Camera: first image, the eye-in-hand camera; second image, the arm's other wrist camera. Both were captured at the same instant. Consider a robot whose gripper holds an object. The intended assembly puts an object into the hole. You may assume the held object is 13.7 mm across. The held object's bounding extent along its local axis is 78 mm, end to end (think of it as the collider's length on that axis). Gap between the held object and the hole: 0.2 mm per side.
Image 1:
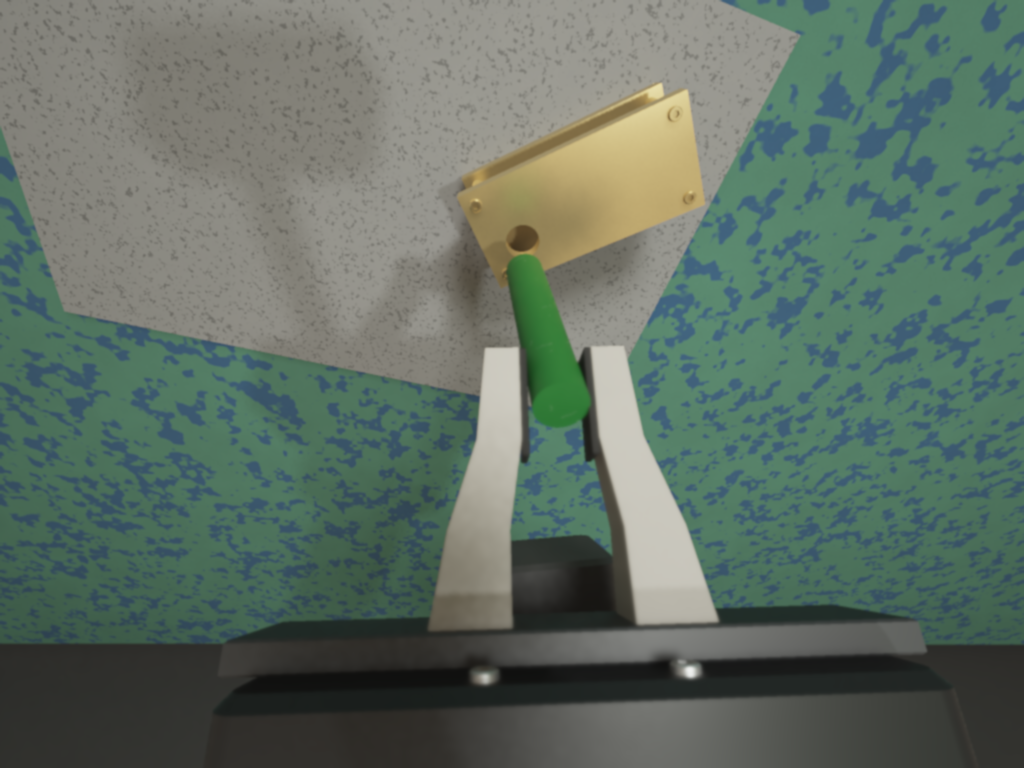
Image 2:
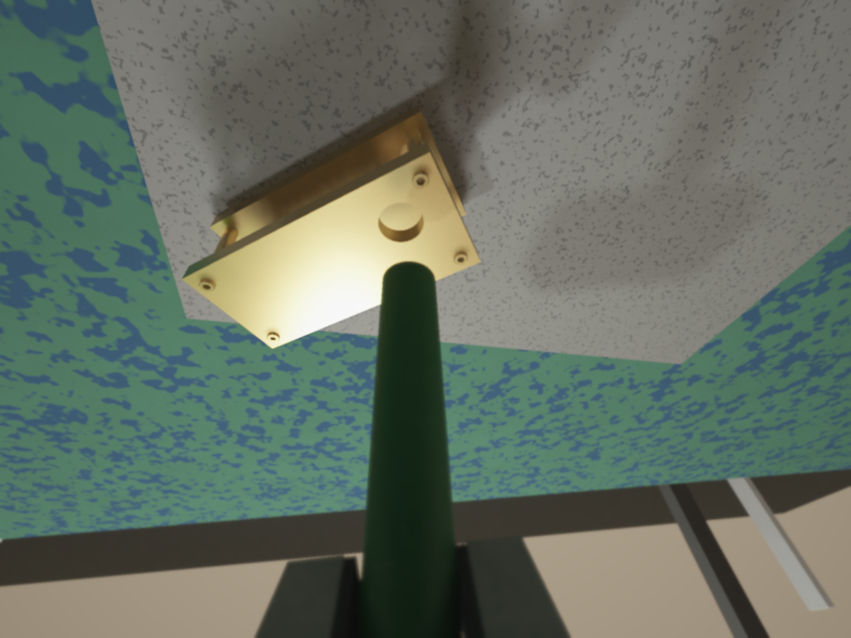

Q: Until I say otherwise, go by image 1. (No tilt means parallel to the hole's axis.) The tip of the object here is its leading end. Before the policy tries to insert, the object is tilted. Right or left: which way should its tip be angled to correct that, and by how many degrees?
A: Right, 3 degrees
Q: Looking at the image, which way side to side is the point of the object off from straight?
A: Left
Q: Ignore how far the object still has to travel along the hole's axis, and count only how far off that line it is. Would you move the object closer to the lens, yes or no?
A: Yes
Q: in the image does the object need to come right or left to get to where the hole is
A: right
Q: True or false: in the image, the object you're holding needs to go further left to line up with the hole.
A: False
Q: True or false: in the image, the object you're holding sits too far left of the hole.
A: True
